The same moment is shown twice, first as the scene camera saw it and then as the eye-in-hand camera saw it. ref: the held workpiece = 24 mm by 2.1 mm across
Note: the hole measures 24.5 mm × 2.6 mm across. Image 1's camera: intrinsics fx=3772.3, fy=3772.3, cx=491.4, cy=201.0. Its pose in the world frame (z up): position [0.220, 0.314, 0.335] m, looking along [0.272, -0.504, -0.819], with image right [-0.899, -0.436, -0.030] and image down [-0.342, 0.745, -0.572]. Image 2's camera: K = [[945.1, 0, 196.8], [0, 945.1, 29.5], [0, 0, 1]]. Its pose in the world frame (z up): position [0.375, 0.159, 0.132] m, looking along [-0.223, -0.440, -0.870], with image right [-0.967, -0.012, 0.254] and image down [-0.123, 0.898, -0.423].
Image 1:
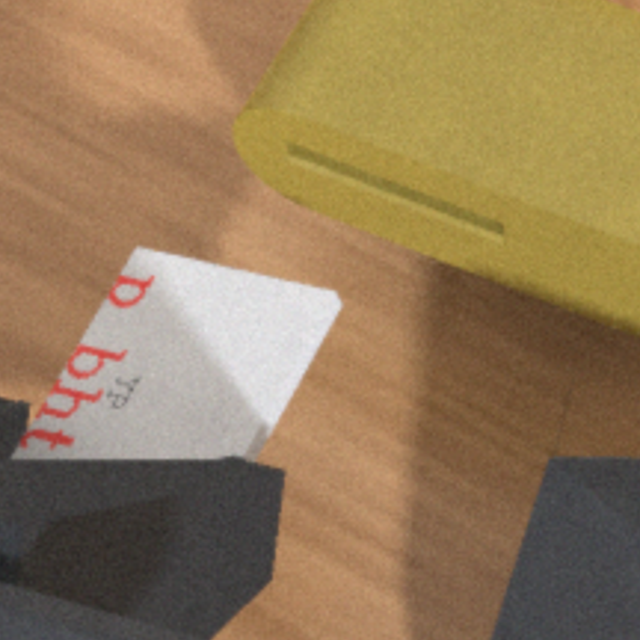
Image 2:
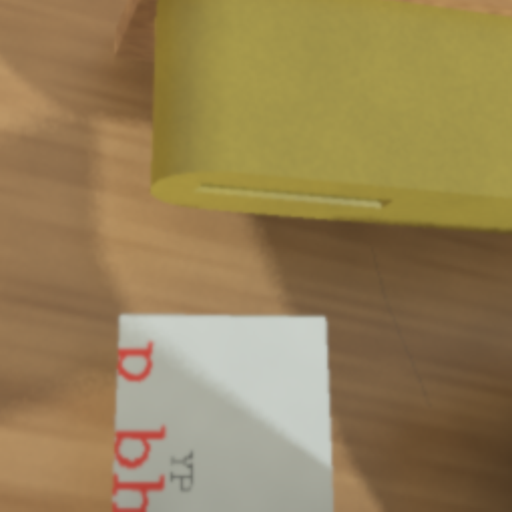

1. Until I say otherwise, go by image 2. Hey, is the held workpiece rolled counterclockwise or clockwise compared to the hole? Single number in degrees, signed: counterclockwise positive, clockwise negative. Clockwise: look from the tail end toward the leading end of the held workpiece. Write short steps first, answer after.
Across its leading end, its midline runs from (120, 314) to (324, 316)
Matched to the hole, that would run from (122, 311) to (318, 319)
So it's rolled about 15° counterclockwise
So: 15
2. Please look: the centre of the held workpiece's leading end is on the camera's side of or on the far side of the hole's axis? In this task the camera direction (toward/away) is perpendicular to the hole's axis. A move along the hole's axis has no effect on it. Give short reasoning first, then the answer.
Image 2: leading end at (222, 315), hole at (295, 195)
Image 1: leading end at (239, 273), hole at (391, 191)
Let g be the gap along the axis, d the offset away from image 2's camera, and s the offset to the right in image 2
s ≈ -9.1 mm
In image 2 it looks 13.8 mm out along the axis: 0.96 g + 0.28 d + 0.01 s = 13.8
In image 1 it looks -8.7 mm across the axis (right is positive): 0.62 d + 0.78 s = -8.7
Solving: g = 15.2 mm, d = -2.6 mm
So: Camera's side
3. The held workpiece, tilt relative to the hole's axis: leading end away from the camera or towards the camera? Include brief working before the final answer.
If it were straight, the held workpiece would be seen about 81° from end-on
It's seen about 84° from end-on
Its tail end leans 84 - 81 = 3° away from the camera, so its leading end points towards the camera
So: Towards
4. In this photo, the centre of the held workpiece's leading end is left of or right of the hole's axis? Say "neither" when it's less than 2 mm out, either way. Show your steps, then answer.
Leading end at (222, 315), hole at (295, 195)
Gap along the axis ≈ 15.2 mm
Pushed straight in, it lands at (222, 190)
Its miss has a component of 72.4 px left
Scale that way ≈ 7.96 px/mm
Offset = 72.4 / 7.96 = 9.1 mm
So: Left
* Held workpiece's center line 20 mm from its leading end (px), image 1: (146, 434)
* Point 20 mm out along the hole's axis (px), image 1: (300, 341)
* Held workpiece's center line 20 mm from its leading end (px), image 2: (222, 505)
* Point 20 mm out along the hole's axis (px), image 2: (300, 361)
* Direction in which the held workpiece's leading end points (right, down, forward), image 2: [0.01, -0.92, 0.40]
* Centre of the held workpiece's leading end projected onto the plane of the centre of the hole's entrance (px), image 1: (308, 161)
